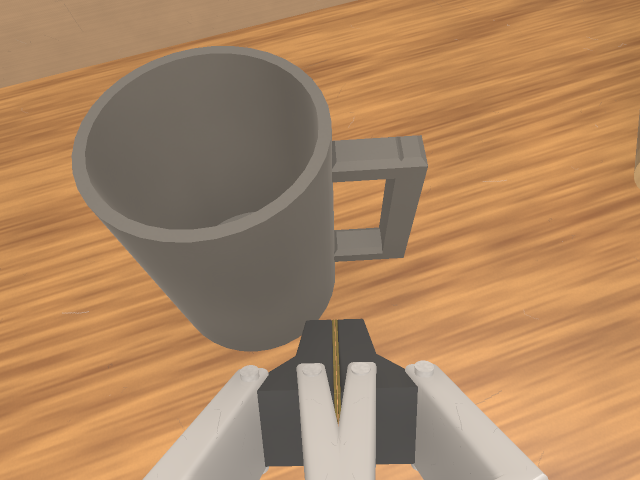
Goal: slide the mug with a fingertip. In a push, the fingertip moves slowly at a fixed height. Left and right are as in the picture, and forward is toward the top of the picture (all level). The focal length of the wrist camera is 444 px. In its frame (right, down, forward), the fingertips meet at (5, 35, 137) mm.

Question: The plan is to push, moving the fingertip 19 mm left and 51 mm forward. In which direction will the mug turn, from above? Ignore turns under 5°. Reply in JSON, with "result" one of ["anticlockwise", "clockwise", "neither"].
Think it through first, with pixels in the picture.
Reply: The push goes from (335, 352) to (280, 216).
In the picture, it goes mostly up.
The center of mass is at (257, 227). Projected to the push's height, it's at (255, 222).
The push's line passes right of the center of mass.
Pushing up, right of the center of mass, turns it counterclockwise.
Answer: {"result": "anticlockwise"}
